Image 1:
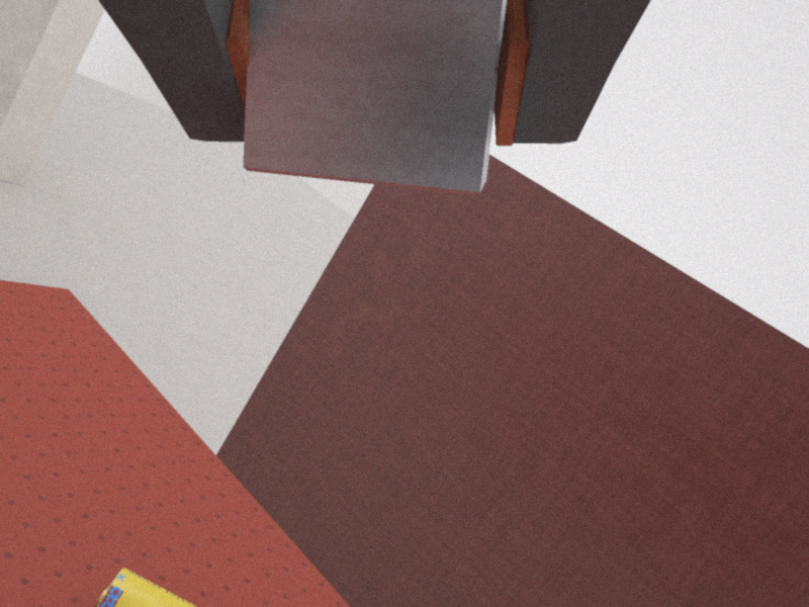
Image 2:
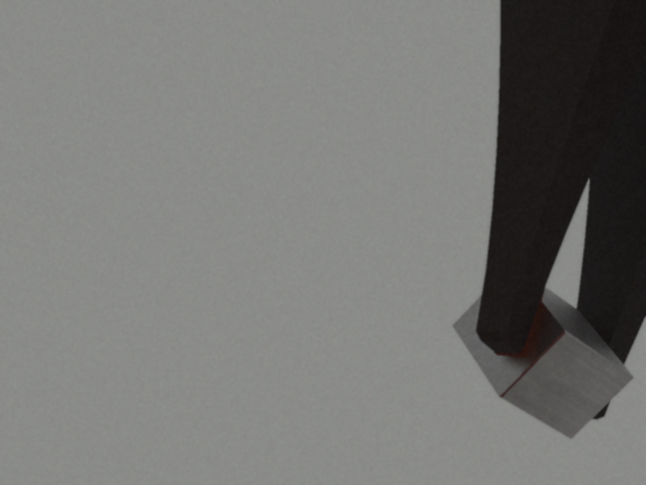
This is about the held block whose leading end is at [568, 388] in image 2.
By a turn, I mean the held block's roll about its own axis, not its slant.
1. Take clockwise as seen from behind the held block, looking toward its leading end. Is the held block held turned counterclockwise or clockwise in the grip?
clockwise
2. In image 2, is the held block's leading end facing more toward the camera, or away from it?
toward
